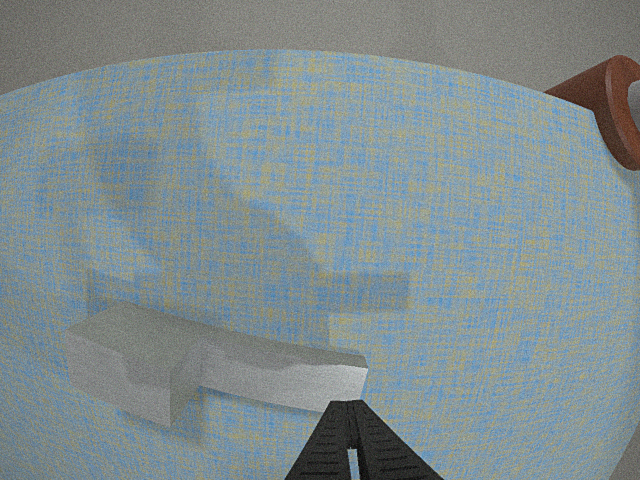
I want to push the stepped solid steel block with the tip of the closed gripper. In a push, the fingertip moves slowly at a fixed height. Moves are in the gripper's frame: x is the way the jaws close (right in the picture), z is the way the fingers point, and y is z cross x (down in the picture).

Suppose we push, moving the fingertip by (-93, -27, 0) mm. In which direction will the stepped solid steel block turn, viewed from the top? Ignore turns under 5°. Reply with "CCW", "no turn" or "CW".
CCW

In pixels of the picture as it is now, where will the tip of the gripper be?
(139, 342)

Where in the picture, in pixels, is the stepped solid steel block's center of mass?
(181, 362)

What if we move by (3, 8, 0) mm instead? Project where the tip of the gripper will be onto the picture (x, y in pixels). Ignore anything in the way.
(352, 419)

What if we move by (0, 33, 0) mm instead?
(344, 458)

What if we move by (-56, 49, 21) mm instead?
(242, 450)

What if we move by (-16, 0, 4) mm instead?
(308, 401)

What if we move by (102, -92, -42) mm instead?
(629, 191)
